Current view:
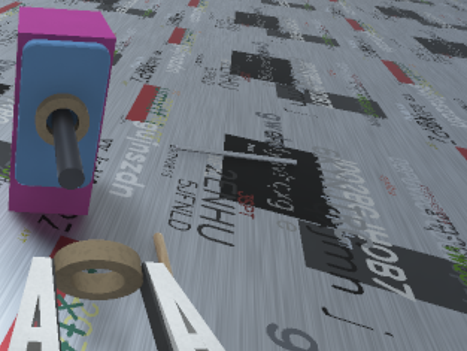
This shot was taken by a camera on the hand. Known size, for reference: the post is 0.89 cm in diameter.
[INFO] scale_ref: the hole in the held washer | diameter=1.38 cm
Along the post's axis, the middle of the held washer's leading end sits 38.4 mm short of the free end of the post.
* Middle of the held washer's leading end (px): [96, 261]
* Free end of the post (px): [71, 178]
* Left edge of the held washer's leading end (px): [53, 262]
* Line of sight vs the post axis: 34 degrees
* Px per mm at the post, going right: 3.0
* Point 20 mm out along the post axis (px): [77, 216]
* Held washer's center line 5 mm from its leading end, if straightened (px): [99, 275]
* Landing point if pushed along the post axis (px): [80, 179]
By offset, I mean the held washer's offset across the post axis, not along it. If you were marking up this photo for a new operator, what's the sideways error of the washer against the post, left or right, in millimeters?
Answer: Right, 3.0 mm
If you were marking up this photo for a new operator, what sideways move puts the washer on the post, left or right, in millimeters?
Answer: Left, 3.0 mm
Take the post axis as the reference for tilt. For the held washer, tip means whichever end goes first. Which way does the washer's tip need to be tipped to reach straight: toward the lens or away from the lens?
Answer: Away from the lens, by 18°.
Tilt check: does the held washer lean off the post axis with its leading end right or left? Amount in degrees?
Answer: Right, 7 degrees
